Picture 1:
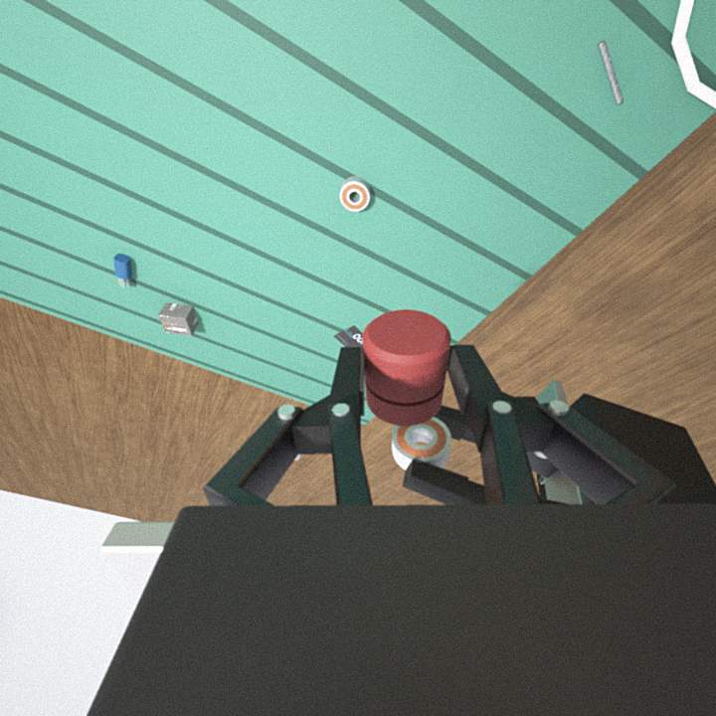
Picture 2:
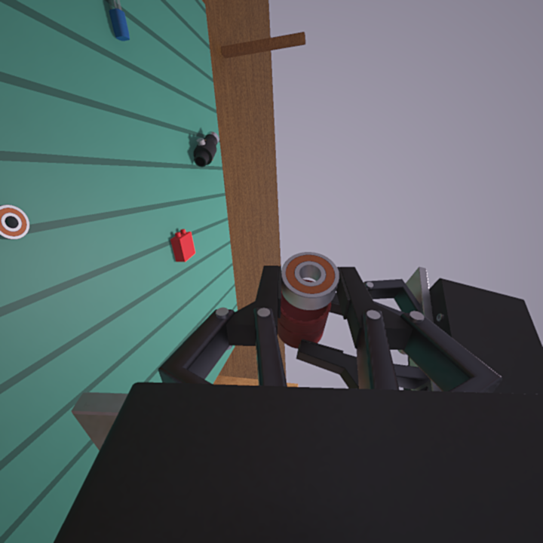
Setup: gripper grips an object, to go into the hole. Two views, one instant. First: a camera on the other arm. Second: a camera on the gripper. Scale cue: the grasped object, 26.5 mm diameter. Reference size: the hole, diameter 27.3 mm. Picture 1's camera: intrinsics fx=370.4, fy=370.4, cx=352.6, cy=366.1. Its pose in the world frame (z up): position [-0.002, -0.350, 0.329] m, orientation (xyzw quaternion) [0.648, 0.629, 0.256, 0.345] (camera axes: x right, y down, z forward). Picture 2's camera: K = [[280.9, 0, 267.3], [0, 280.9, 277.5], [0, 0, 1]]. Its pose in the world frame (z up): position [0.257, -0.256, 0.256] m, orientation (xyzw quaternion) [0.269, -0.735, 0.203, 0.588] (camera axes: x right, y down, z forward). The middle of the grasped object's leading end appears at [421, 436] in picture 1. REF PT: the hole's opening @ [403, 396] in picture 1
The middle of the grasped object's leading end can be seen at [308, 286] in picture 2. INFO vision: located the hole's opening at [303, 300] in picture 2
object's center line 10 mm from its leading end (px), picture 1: [420, 449]
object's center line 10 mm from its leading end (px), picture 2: [310, 273]
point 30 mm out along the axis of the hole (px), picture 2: [308, 265]
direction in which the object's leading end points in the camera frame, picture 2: [0.02, 0.59, 0.81]
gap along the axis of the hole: 24.6 mm
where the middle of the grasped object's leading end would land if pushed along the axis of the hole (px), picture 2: [304, 312]
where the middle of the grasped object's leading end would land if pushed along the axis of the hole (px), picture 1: [424, 399]
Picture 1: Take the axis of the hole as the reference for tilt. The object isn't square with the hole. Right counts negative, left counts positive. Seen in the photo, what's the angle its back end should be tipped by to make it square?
3°
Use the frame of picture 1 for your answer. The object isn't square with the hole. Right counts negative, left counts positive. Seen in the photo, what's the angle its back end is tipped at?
-3°
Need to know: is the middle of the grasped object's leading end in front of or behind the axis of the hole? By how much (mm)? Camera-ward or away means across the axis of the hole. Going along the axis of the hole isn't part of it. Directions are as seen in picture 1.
in front, 0.3 mm
